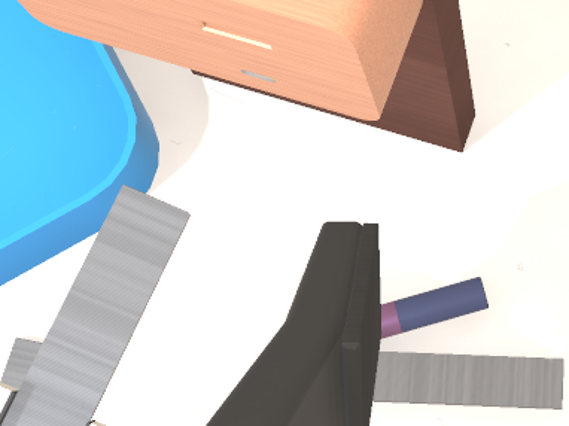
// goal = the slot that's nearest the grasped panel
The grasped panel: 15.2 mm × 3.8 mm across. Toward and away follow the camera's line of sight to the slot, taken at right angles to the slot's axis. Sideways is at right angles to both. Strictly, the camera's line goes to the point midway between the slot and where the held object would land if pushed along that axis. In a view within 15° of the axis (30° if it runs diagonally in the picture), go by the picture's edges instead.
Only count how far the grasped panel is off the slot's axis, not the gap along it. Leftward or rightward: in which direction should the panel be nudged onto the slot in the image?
Rightward
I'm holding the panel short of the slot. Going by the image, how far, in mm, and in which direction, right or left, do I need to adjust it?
1.1 mm, right
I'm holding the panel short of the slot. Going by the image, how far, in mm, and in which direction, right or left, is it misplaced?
1.1 mm, left
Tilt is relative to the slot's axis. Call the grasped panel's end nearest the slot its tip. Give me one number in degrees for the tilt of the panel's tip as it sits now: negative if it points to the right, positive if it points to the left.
-3°
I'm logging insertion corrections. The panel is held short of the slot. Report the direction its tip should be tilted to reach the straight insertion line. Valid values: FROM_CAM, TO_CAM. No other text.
FROM_CAM
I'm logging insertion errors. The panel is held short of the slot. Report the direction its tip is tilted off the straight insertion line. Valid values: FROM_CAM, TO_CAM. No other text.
TO_CAM
